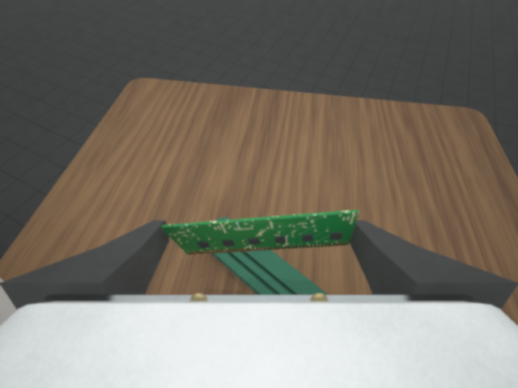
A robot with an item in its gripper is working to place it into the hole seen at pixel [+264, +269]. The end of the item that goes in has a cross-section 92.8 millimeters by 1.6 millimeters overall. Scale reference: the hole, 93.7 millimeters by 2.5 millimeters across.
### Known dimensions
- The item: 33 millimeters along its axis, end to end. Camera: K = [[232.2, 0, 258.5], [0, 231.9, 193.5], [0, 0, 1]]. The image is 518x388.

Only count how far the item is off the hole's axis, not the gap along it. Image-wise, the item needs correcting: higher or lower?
Lower
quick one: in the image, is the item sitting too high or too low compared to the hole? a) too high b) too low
a
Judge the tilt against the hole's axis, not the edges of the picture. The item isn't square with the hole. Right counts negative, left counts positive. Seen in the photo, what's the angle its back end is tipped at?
9°
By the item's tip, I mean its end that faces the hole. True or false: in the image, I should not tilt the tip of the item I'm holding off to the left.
False
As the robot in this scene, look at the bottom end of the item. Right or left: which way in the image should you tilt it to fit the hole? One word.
left
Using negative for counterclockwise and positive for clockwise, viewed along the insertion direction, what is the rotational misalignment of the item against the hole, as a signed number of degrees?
-39°
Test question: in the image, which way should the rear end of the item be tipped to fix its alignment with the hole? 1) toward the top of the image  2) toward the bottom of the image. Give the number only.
2
